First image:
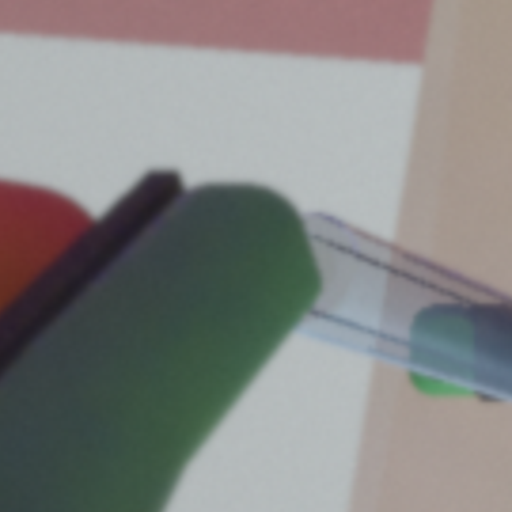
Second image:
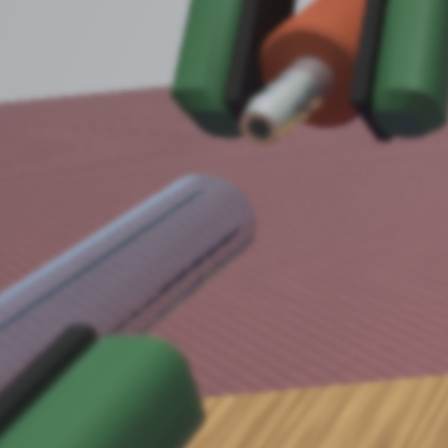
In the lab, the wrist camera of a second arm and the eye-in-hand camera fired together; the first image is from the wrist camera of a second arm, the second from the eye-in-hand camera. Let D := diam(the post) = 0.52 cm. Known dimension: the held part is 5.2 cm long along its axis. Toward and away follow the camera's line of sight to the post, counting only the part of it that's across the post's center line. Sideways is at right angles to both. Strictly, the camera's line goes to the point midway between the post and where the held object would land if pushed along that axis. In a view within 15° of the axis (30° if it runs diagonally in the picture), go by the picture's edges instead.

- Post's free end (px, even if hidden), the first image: (178, 309)
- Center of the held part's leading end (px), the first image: (300, 269)
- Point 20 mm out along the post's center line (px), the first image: (329, 321)
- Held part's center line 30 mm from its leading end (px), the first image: (493, 342)
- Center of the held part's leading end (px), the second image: (210, 217)
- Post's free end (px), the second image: (259, 128)
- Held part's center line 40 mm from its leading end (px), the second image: (10, 365)
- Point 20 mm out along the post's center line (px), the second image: (176, 205)
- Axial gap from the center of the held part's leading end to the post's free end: 15.0 mm
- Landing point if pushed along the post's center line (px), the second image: (269, 160)
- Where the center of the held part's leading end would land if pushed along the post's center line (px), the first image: (184, 254)

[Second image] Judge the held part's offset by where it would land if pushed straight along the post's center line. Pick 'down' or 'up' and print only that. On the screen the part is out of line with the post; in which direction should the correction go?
up

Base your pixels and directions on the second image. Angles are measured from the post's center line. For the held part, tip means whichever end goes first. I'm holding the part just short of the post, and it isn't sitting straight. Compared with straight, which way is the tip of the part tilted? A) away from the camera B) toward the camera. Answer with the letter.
A

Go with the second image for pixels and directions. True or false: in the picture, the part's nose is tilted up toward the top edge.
False

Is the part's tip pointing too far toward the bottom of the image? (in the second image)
Yes

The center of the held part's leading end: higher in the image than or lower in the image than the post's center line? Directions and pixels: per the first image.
Higher

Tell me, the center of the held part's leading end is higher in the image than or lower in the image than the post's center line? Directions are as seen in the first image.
Higher
